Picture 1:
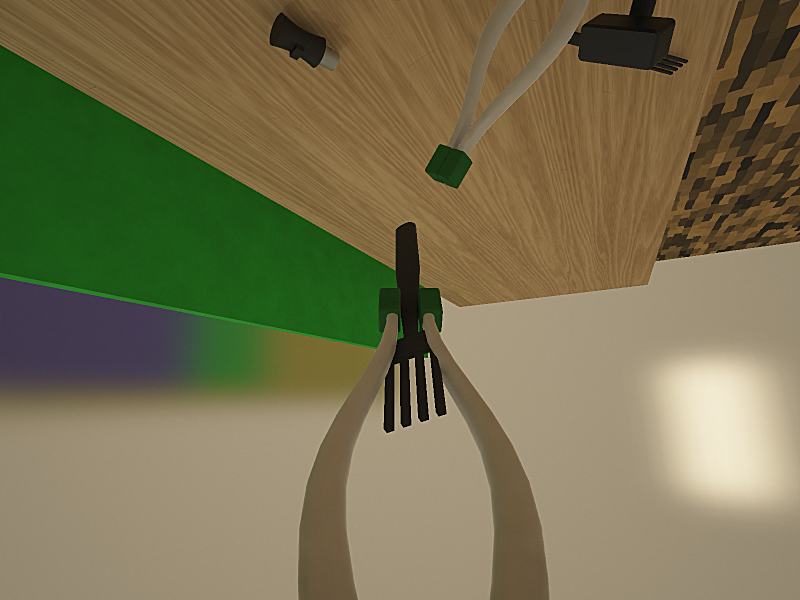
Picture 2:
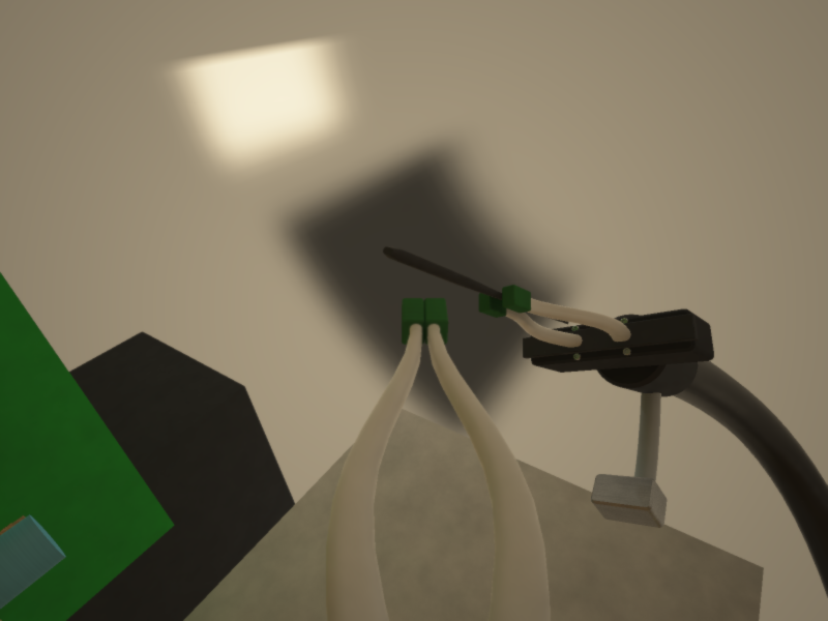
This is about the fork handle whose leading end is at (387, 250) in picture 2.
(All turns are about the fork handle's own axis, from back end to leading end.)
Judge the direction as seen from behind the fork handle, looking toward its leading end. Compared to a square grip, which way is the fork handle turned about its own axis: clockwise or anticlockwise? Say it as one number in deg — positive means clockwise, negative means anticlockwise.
-26
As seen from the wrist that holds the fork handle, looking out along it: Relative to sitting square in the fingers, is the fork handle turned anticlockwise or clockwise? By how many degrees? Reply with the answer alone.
Anticlockwise, 26 degrees
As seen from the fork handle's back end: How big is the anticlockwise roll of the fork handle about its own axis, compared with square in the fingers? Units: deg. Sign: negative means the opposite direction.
+26
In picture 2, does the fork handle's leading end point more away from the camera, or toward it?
Toward
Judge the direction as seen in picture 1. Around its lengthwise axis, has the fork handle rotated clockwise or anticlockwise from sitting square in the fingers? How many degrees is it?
Anticlockwise, 26 degrees
